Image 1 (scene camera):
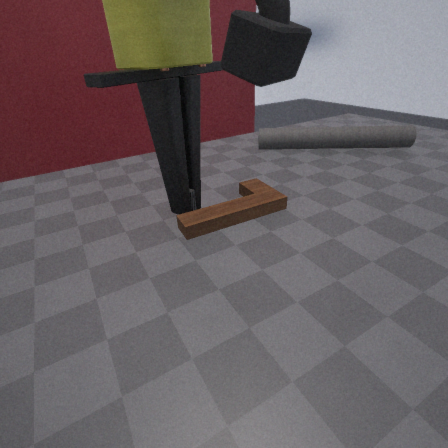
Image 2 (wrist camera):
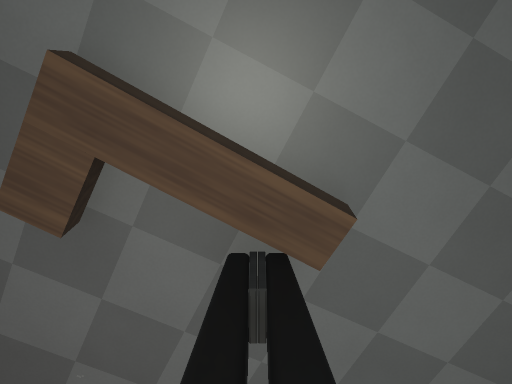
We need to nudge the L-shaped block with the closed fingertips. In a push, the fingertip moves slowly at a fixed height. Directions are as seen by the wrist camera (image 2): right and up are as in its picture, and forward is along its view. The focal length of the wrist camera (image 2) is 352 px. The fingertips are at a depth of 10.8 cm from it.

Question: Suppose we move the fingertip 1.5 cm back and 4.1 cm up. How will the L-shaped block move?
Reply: It slides, and turns counterclockwise by about 40° (seen from above).
